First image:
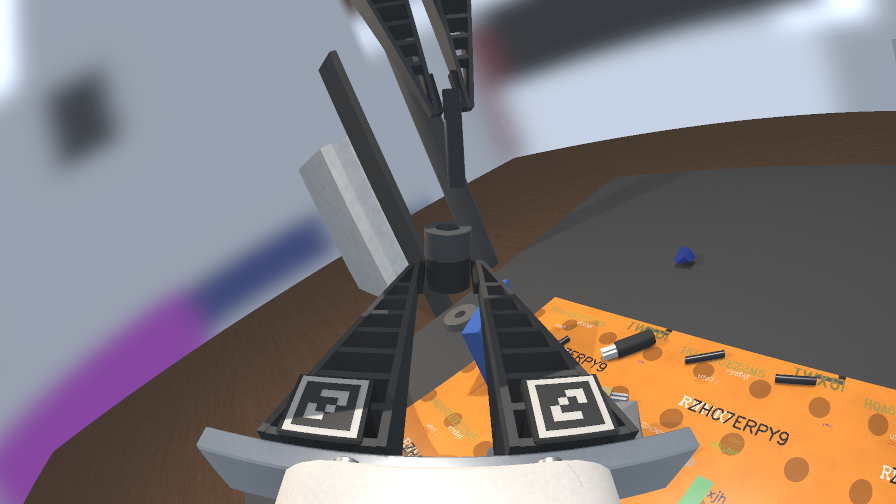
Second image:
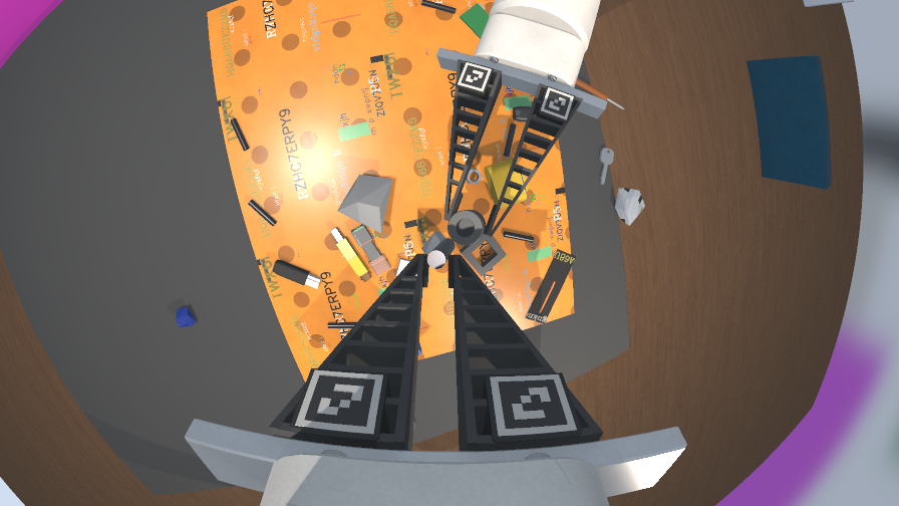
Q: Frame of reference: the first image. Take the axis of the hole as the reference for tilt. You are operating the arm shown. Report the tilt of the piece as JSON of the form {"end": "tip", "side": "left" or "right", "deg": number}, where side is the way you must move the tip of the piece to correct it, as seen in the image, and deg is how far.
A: {"end": "tip", "side": "left", "deg": 4}
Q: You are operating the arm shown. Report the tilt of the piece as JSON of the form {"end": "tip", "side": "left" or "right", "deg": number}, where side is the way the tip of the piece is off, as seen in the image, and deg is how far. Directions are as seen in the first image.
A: {"end": "tip", "side": "right", "deg": 4}
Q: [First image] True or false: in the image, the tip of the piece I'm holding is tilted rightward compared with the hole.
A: True
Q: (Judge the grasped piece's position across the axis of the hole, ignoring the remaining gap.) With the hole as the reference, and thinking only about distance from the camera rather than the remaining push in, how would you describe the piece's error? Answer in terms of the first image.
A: Further from the camera than the target
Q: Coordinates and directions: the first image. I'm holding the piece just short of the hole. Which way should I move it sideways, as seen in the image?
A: Left.
